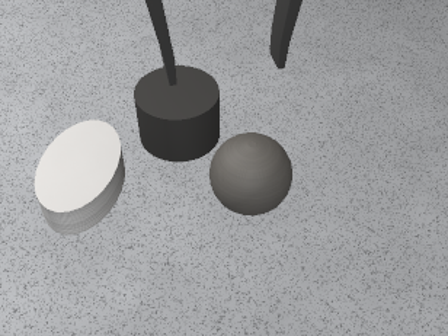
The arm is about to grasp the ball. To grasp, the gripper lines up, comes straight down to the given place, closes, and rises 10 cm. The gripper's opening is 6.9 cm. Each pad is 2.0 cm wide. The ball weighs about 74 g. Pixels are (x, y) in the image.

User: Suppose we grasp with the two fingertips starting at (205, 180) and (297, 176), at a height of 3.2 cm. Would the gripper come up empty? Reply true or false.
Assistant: false
